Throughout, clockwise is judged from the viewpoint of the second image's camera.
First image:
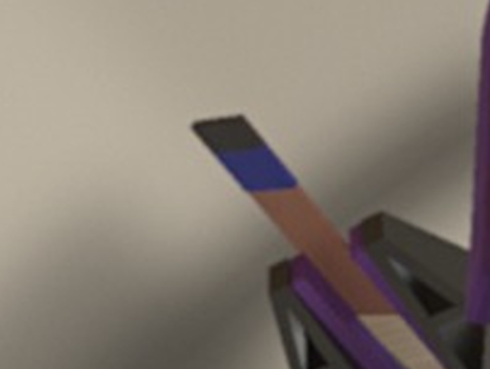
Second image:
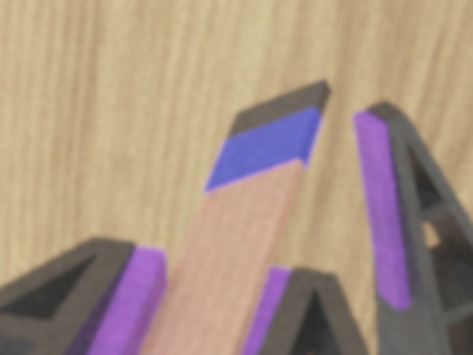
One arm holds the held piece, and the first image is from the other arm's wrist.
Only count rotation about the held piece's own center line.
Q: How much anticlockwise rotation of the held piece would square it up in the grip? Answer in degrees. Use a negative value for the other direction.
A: -31
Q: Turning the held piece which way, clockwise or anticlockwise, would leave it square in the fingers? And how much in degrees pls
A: 31° clockwise
